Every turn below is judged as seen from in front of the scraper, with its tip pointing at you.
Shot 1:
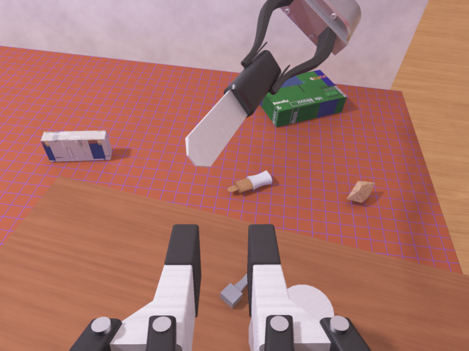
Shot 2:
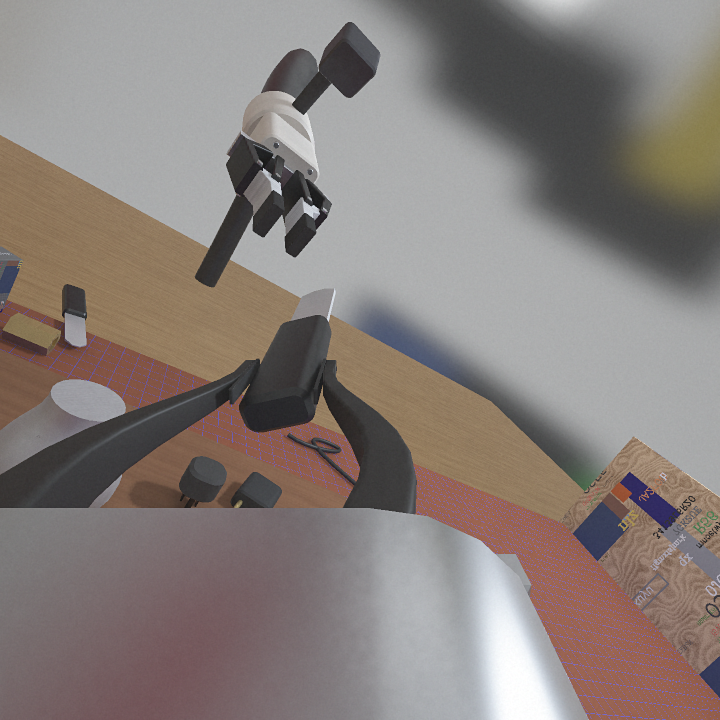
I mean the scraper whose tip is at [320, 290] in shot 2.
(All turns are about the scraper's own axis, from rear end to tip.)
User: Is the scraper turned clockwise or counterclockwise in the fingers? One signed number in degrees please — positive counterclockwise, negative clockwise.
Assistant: -14.1

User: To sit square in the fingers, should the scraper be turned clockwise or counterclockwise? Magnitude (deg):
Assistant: 14.1° counterclockwise
